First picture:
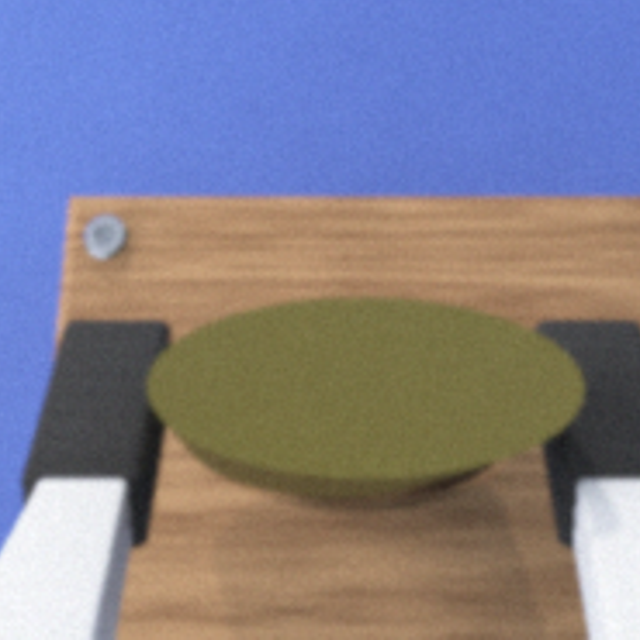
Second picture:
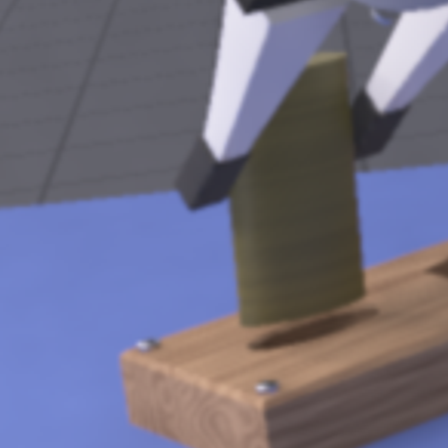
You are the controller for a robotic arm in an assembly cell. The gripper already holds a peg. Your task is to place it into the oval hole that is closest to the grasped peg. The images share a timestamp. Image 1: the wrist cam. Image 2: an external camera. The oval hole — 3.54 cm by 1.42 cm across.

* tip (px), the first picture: (334, 432)
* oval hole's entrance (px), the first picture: (358, 435)
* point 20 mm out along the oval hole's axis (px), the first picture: (358, 421)
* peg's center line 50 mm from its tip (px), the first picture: (361, 393)
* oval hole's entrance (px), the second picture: (316, 326)
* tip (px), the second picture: (304, 309)
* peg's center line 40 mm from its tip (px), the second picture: (288, 138)
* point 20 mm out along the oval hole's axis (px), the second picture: (304, 243)
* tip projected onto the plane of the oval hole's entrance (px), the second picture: (307, 330)
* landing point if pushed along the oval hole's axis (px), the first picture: (334, 436)

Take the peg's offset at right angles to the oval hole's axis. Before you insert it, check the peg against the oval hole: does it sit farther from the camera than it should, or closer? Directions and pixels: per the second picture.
Closer

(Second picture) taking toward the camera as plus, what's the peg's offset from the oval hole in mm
+2 mm

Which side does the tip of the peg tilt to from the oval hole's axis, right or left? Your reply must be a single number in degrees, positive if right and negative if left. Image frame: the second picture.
-3

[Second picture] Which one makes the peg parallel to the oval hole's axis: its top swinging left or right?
left
